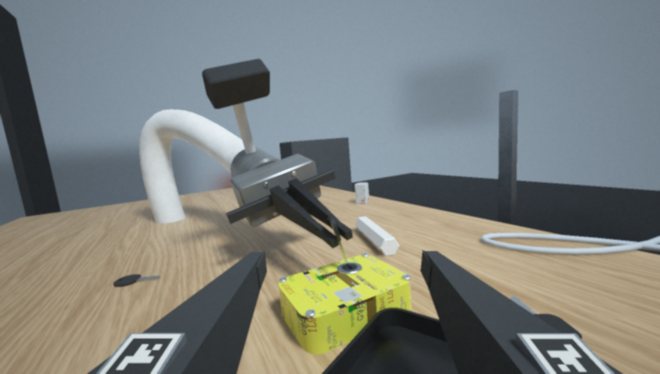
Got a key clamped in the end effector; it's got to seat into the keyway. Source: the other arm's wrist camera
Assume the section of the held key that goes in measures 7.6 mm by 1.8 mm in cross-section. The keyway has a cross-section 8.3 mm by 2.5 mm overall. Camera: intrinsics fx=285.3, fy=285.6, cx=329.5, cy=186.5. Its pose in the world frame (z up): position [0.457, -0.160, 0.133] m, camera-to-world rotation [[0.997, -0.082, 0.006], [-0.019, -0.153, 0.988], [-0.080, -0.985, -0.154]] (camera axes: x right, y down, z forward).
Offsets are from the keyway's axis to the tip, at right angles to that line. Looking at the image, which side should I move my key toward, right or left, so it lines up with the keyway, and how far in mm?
Right, 2 mm

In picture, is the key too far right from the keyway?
No

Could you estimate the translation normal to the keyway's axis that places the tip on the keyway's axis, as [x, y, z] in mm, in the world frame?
[1.8, 0.2, 0.0]

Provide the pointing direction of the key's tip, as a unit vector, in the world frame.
[0.24, 0.05, -0.97]

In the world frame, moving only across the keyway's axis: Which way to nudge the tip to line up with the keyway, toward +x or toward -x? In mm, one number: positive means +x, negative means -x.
+2

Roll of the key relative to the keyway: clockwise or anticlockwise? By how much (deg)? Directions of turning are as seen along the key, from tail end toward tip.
Unclear from this view: somewhere between 34° clockwise and 18° anticlockwise. A closer look or another angle would help.

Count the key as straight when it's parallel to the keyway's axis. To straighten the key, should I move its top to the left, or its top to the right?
Top to the right

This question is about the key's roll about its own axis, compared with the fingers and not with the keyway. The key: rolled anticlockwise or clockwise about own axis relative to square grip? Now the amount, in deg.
Can't tell exactly from this view: somewhere between 29° clockwise and 23° anticlockwise. A closer look or another angle would help.
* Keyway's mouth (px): (349, 267)
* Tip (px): (347, 264)
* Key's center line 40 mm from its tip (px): (332, 222)
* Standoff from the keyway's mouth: 3 mm
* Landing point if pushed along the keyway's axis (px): (347, 267)
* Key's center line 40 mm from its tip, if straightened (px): (343, 219)
